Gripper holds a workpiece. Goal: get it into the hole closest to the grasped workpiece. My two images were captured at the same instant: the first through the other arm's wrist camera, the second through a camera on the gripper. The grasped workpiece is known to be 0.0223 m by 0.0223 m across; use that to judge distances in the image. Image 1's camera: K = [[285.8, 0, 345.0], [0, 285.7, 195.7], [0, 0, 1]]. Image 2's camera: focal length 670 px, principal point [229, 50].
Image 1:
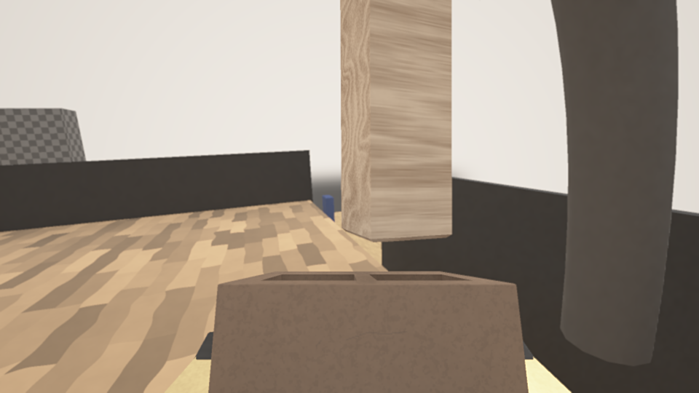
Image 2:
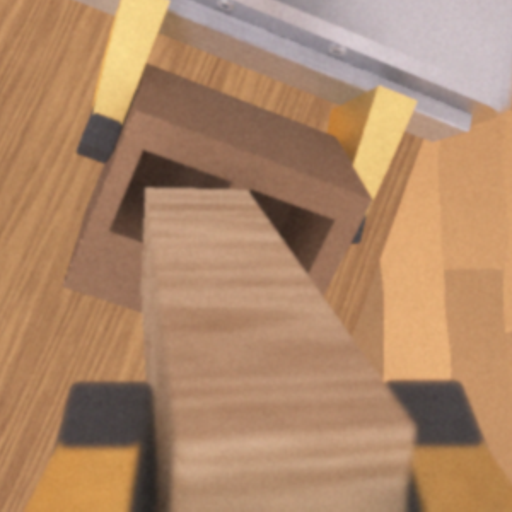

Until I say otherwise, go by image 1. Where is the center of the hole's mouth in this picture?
[414, 277]

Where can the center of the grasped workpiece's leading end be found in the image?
[391, 234]

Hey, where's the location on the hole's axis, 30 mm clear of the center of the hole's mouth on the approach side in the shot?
[409, 171]

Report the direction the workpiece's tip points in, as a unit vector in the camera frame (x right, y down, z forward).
[0.01, 1.00, 0.01]

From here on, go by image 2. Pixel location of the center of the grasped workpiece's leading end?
[193, 237]

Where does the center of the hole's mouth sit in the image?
[170, 206]

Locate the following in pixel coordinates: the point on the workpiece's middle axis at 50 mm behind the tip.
[227, 345]

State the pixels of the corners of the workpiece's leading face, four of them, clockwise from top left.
[150, 191], [241, 193], [236, 282], [145, 283]

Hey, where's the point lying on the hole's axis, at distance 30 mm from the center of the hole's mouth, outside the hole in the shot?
[166, 279]

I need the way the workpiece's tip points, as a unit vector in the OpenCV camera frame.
[-0.15, -0.04, 0.99]

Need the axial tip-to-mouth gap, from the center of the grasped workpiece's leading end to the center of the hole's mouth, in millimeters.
11.6 mm

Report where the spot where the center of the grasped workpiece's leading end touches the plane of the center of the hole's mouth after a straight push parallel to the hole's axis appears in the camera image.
[193, 212]

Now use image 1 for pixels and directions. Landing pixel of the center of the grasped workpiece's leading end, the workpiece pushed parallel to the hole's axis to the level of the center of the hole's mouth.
[393, 277]

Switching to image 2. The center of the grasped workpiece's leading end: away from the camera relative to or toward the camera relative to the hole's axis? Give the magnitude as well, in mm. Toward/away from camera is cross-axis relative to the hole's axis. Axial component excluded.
Away, 1.6 mm

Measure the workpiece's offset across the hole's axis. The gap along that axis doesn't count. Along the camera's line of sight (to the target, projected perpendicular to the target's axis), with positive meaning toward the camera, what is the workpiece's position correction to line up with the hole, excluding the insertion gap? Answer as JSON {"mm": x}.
{"mm": 1.6}

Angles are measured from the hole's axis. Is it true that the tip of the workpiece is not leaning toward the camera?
Yes

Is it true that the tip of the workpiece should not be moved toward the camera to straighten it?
No

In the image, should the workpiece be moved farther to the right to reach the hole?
No

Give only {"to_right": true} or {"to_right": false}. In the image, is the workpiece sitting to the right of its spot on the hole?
{"to_right": true}

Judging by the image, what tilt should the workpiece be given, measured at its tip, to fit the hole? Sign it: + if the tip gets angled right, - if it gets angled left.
5°

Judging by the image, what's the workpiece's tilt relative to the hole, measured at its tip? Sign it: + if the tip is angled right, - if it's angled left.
-5°

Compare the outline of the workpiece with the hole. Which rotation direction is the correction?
Clockwise

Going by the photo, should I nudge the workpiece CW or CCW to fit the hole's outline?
Nudge it 19° CW.

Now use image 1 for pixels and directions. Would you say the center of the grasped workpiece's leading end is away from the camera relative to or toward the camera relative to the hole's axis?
Toward

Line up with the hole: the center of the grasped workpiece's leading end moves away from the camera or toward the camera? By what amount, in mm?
Away, 1.7 mm

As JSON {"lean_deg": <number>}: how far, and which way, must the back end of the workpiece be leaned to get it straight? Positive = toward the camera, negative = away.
{"lean_deg": -12}

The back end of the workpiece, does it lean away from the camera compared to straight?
No
